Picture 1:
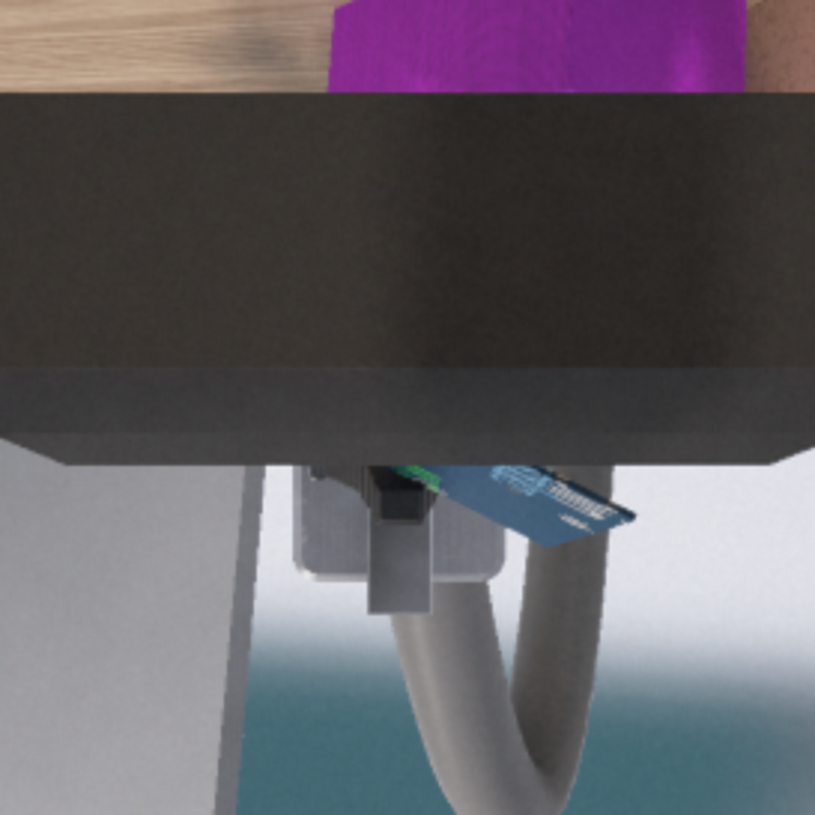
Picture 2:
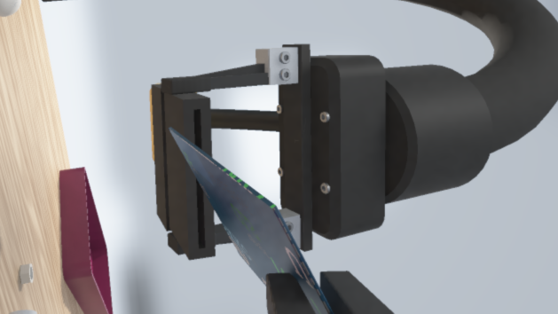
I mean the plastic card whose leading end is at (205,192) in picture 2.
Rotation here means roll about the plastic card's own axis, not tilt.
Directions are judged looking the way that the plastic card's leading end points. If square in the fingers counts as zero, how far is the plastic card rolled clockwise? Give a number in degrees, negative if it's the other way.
-27
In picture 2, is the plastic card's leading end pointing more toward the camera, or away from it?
Away
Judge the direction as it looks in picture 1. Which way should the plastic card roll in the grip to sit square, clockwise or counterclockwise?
Counterclockwise
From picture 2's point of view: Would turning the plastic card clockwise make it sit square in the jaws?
Yes
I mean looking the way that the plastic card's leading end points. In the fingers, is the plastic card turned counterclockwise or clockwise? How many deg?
Counterclockwise, 27°
